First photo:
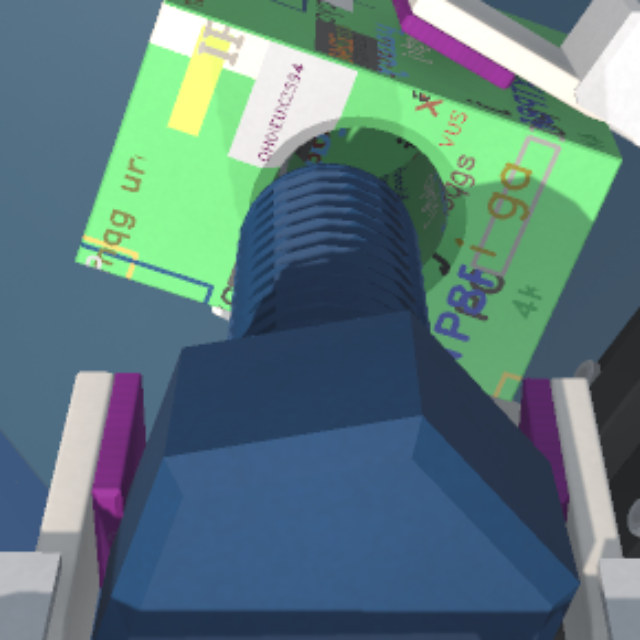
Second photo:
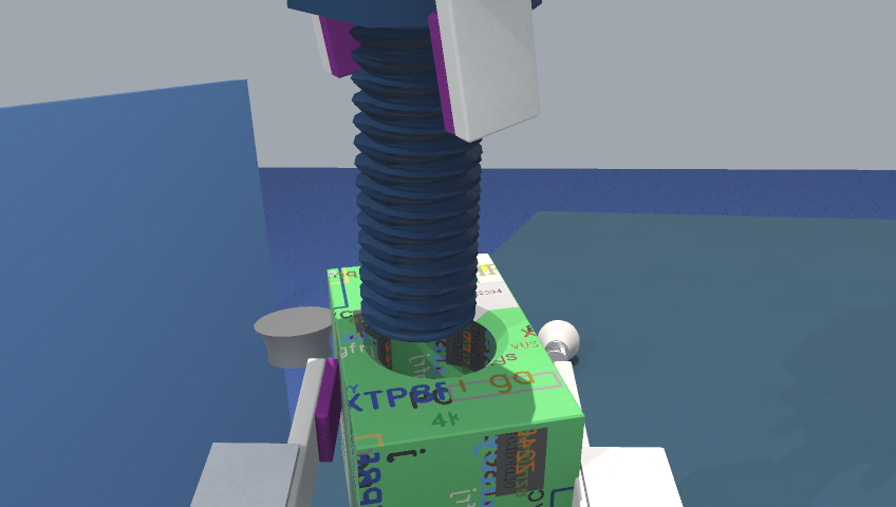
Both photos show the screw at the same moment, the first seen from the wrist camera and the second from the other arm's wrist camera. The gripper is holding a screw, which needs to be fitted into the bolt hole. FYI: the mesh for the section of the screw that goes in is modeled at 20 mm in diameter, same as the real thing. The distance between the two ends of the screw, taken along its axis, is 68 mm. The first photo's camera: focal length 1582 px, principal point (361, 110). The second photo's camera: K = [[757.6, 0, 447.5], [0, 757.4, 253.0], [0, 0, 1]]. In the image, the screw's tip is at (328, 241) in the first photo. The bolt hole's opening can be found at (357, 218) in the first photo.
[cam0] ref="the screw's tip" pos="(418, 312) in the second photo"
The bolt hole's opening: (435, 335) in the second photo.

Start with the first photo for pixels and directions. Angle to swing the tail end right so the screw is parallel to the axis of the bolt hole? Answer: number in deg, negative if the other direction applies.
-0.9
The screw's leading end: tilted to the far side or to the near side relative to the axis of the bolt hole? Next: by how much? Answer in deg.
0.8 deg to the far side
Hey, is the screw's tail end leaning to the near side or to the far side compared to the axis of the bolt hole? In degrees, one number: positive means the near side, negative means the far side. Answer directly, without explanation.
+0.8
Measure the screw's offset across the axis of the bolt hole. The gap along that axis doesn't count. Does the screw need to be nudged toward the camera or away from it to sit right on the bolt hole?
Toward it
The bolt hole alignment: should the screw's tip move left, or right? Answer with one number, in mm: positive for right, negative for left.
+3.3
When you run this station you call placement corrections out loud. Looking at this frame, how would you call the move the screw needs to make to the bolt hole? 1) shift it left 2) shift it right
2
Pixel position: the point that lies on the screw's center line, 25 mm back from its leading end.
(329, 349)
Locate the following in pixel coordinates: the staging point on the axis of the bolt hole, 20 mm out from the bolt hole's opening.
(359, 301)
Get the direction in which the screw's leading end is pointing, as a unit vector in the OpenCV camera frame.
[-0.02, -0.34, 0.94]
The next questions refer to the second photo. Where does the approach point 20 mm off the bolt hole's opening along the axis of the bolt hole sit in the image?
(434, 227)
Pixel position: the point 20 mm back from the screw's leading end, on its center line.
(418, 203)
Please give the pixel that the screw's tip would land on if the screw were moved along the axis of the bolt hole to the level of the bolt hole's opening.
(419, 328)
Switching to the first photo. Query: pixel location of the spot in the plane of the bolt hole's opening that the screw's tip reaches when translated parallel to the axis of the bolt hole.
(328, 229)
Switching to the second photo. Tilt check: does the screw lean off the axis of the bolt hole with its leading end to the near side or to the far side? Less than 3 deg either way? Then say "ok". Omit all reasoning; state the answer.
ok
